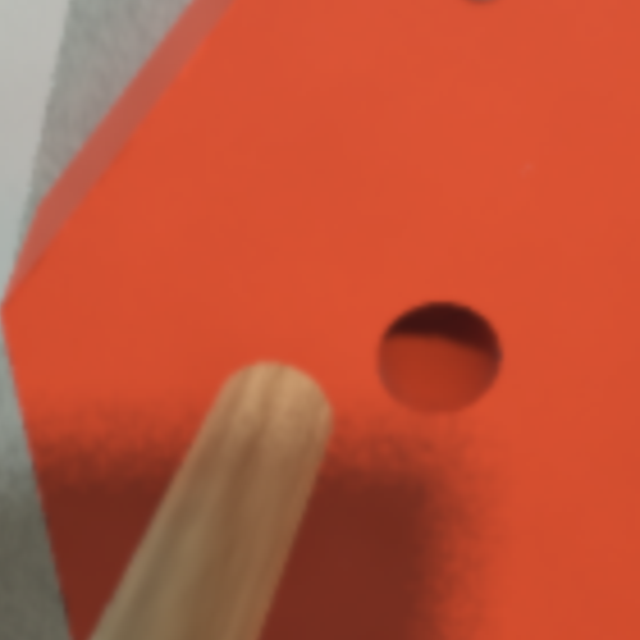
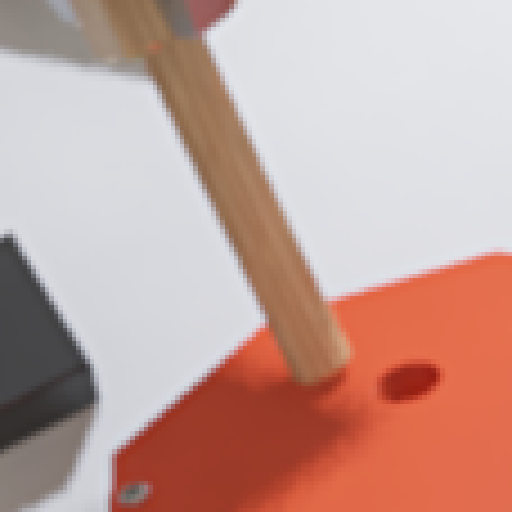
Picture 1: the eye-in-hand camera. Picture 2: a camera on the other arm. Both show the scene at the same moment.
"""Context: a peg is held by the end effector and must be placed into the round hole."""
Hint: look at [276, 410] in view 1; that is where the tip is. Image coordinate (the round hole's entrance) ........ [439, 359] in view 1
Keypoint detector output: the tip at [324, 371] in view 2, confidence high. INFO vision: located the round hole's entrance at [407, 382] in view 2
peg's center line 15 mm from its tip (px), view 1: [235, 504]
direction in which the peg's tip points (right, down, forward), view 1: [0.20, -0.43, 0.88]
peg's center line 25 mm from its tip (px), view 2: [254, 222]
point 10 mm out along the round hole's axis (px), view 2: [389, 324]
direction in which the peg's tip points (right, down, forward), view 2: [0.39, 0.89, 0.23]
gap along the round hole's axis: 1 mm
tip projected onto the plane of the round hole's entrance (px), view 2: [326, 375]
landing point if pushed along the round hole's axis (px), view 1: [276, 405]

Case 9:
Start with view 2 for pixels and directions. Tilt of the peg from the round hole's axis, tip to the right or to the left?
right

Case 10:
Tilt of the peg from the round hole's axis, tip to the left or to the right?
right

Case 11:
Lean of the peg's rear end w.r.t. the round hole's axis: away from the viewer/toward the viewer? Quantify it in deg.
away, 9 deg

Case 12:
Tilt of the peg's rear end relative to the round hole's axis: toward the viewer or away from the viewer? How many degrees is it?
away, 9 deg

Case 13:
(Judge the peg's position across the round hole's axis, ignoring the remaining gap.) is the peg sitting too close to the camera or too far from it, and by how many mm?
too far from the camera, 8 mm

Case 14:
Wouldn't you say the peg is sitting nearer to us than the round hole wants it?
No
